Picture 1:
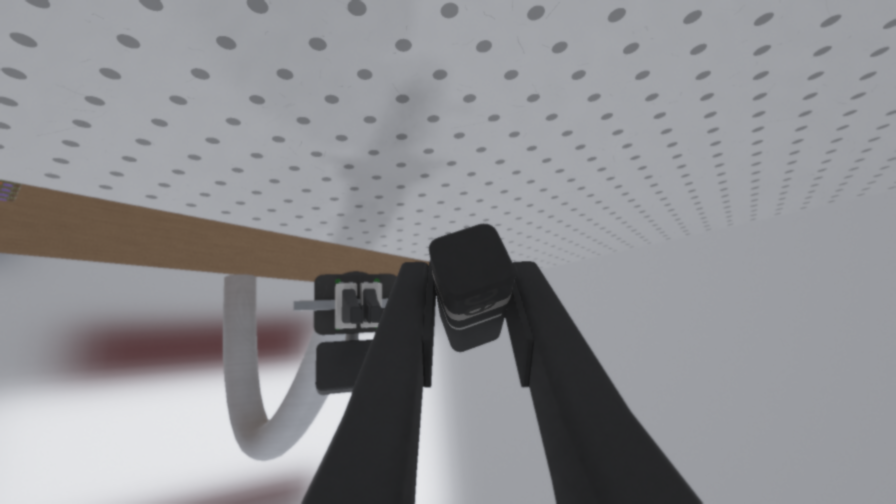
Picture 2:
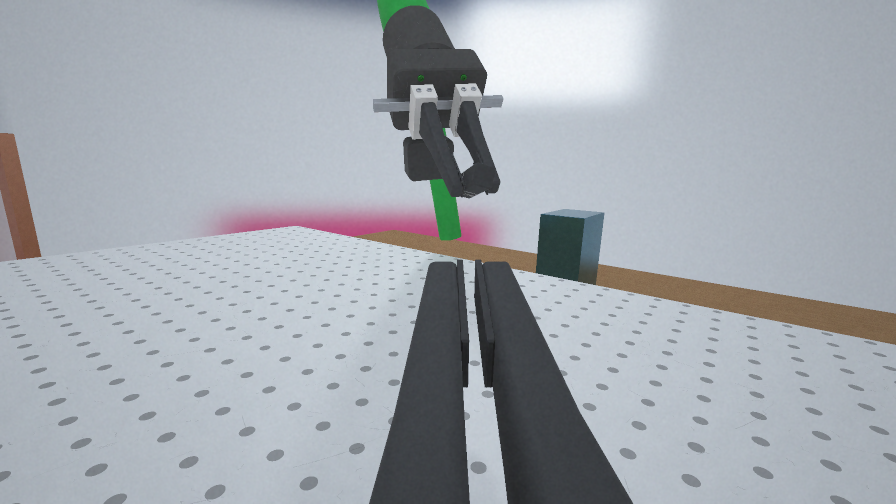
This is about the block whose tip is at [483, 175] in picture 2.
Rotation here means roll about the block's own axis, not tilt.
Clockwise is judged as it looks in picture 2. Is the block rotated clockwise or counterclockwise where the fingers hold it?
clockwise
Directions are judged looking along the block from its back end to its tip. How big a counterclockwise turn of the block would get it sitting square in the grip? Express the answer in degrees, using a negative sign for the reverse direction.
-19.3
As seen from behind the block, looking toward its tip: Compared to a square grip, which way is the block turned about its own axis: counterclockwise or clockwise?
counterclockwise
